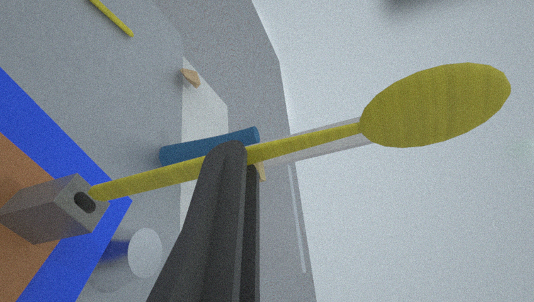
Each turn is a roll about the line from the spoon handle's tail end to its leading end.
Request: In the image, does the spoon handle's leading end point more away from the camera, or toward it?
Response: away

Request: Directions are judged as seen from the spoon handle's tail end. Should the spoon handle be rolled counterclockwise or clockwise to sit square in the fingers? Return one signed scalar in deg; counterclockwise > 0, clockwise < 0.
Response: 2

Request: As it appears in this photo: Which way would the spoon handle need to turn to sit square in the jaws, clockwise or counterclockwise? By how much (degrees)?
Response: counterclockwise, 2 degrees
